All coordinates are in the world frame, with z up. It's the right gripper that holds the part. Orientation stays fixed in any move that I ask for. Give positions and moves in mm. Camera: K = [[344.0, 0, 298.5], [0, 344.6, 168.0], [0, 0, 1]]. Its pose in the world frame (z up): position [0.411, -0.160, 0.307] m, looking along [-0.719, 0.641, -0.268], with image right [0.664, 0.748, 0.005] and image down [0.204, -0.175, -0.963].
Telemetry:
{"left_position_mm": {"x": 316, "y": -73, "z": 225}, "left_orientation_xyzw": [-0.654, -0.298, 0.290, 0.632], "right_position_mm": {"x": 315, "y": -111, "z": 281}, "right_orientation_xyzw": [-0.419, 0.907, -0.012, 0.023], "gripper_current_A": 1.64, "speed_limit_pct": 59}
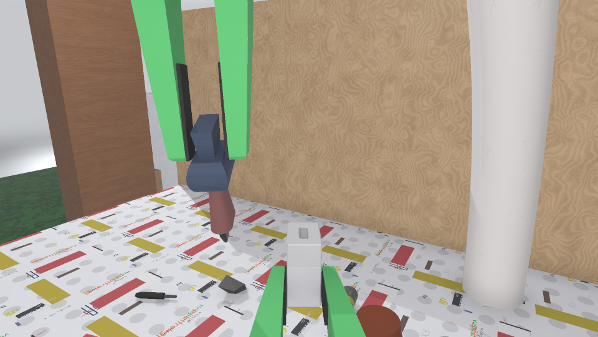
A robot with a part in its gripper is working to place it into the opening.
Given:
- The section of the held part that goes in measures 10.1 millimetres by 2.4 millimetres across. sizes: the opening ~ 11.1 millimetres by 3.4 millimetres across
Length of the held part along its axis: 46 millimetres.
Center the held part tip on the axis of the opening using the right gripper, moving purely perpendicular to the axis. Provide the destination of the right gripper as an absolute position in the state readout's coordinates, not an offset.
{"x": 326, "y": -83, "z": 281}
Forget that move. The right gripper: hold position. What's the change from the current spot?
{"x": 0, "y": 0, "z": 0}
